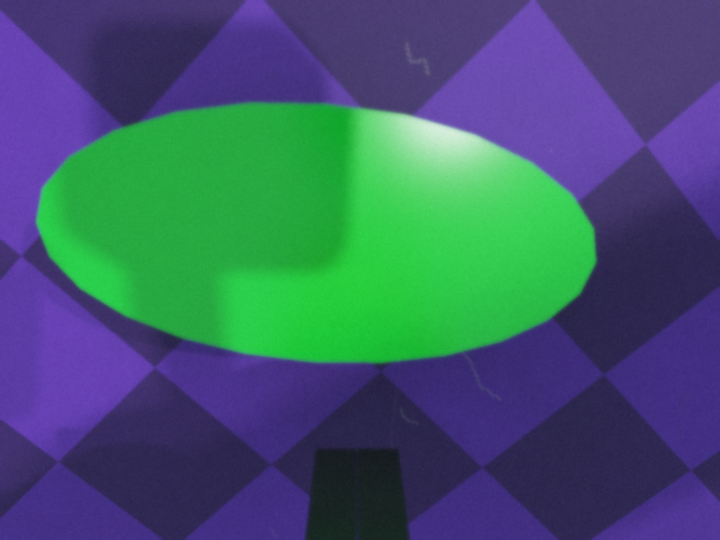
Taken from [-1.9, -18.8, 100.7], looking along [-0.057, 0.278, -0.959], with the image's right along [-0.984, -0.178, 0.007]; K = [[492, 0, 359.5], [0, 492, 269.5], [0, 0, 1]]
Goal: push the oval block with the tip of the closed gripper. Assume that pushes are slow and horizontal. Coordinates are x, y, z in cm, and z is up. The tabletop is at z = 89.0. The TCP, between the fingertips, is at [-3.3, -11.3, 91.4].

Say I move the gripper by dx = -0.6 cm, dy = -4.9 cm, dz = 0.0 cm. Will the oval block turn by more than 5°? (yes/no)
yes
